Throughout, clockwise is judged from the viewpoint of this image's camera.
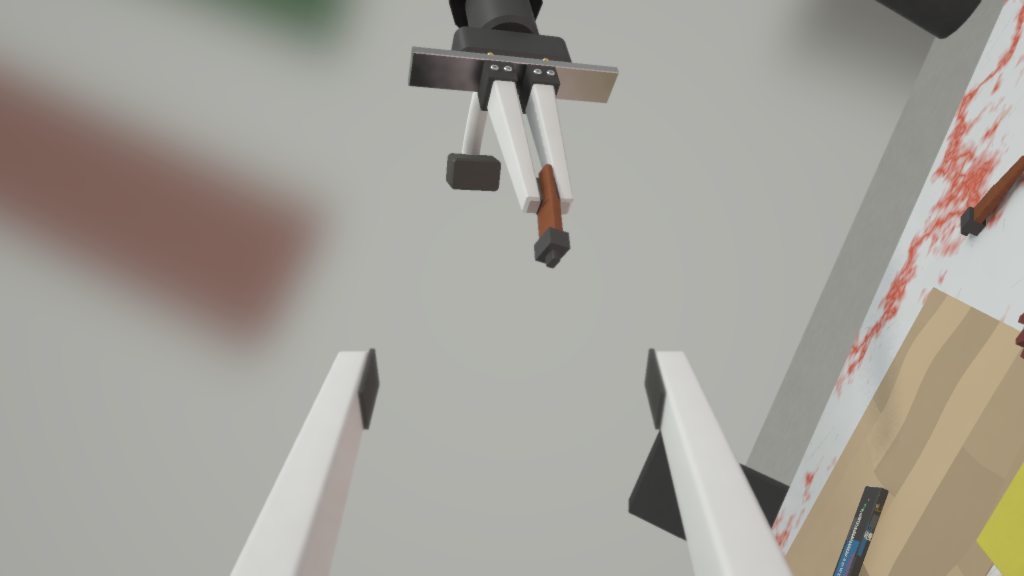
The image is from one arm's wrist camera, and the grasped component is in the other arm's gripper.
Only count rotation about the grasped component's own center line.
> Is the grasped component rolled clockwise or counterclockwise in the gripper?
clockwise
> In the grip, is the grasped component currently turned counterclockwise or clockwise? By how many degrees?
14° clockwise
